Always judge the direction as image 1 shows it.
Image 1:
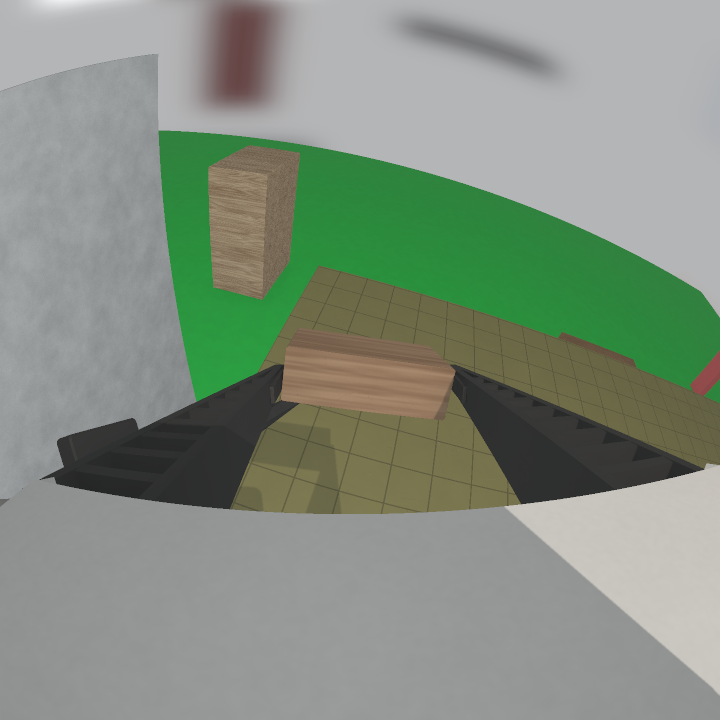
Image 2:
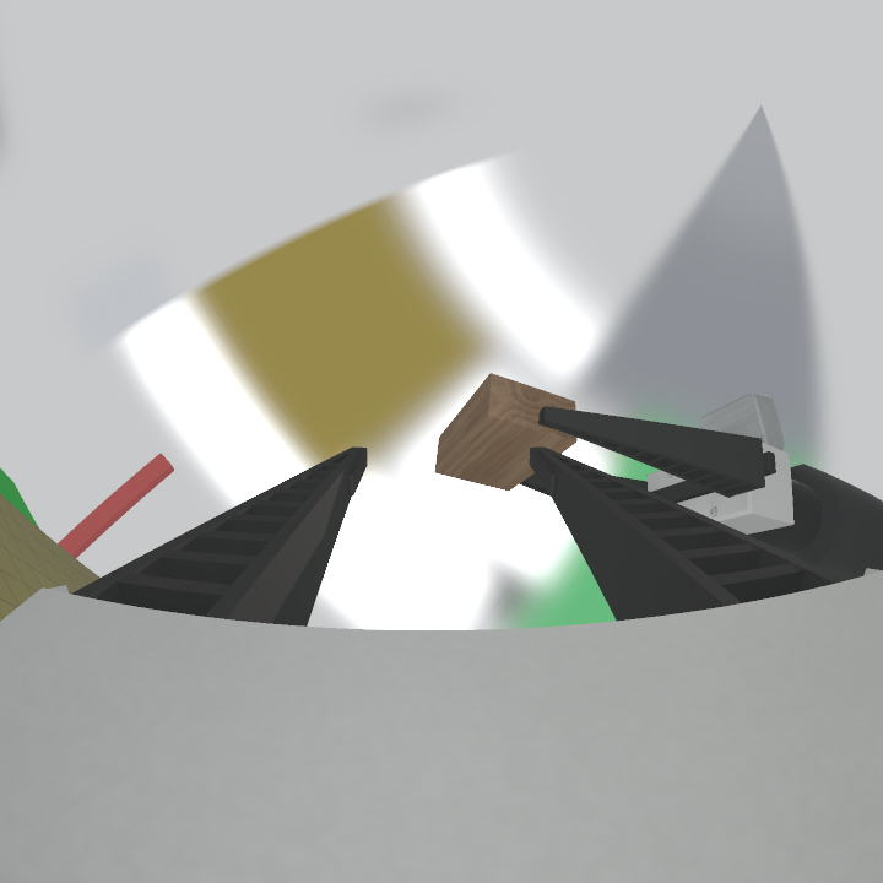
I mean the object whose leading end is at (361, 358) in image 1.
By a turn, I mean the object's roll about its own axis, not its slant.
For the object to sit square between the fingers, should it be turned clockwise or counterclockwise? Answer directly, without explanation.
counterclockwise
